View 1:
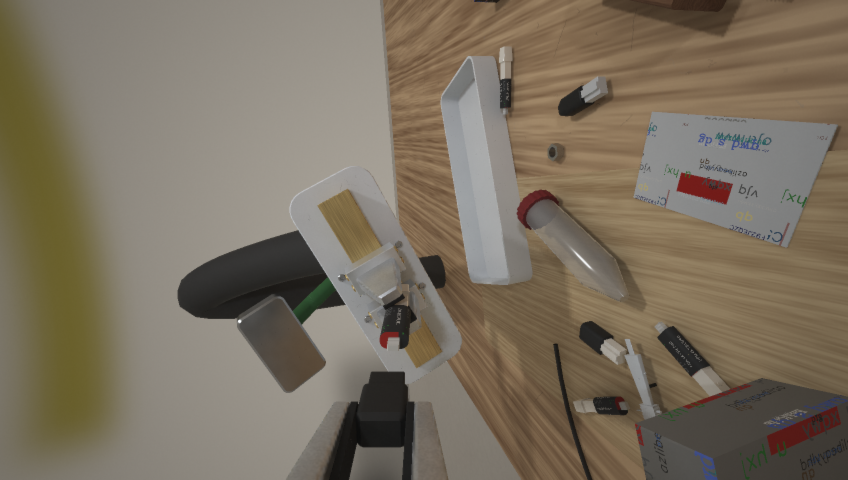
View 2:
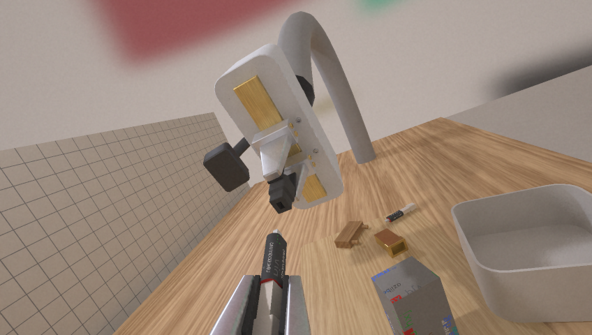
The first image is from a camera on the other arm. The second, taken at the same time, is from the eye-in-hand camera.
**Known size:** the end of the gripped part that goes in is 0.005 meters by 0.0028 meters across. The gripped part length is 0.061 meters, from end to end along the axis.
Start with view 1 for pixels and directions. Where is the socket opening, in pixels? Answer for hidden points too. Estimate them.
[388, 382]
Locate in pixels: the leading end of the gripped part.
[392, 348]
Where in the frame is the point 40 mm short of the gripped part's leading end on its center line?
[399, 306]
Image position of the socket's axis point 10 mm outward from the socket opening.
[390, 366]
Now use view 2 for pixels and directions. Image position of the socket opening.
[280, 205]
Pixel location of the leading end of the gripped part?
[277, 232]
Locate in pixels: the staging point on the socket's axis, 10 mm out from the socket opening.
[279, 216]
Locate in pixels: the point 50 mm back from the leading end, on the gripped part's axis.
[268, 326]
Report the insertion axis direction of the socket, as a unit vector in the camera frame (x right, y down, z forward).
[0.02, -0.54, 0.84]
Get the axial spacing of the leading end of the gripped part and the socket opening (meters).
0.023 m
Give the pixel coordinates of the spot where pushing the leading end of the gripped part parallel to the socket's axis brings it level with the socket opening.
[280, 205]
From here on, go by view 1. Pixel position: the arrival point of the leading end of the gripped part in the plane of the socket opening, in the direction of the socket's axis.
[387, 382]
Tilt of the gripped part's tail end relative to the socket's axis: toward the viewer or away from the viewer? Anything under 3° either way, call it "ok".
ok
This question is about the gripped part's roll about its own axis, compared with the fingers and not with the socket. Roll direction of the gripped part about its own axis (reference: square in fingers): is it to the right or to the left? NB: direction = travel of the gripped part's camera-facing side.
Right
